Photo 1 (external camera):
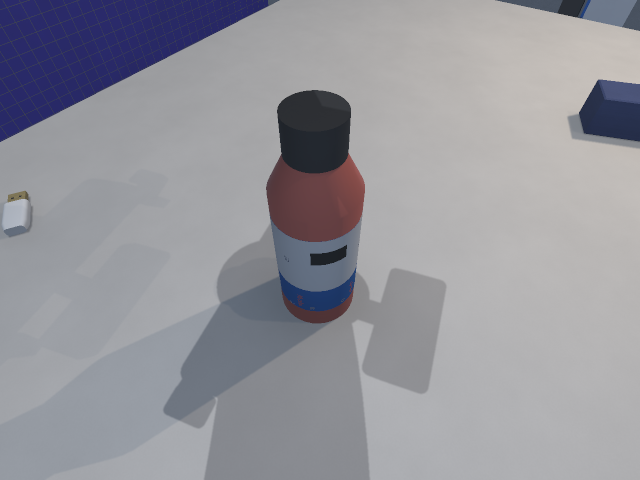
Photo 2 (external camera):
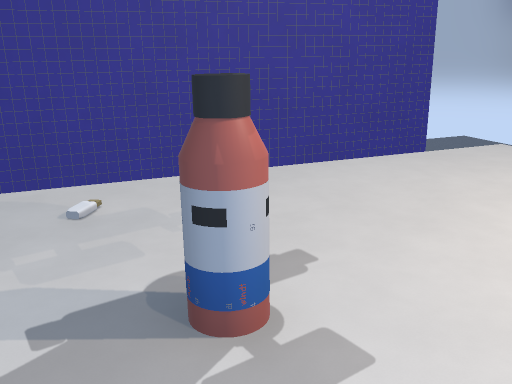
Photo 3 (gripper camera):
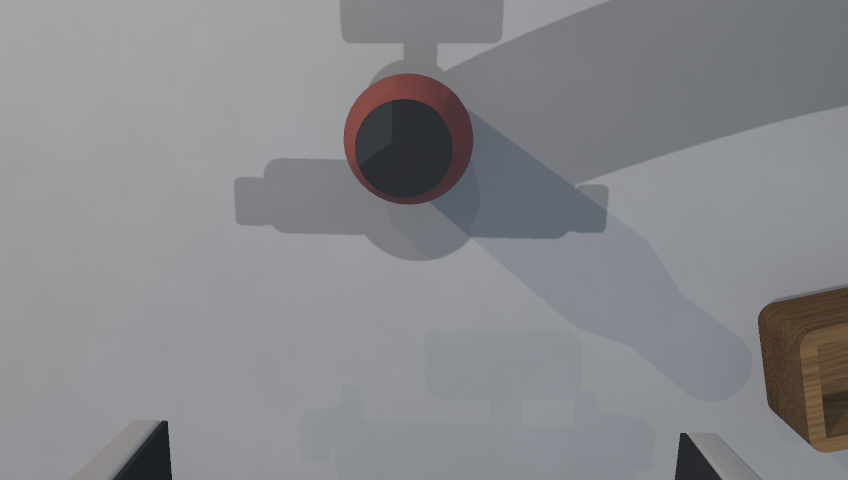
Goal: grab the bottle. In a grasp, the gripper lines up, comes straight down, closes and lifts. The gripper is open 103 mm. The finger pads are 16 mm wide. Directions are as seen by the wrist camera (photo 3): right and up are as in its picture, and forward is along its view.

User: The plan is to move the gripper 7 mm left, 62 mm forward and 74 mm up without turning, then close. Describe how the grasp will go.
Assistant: It's held firmly, and lifts cleanly.

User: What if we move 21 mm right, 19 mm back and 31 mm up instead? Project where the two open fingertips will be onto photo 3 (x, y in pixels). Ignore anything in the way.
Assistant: [248, 314] and [841, 327]

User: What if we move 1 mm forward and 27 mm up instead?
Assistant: [172, 323] and [673, 334]
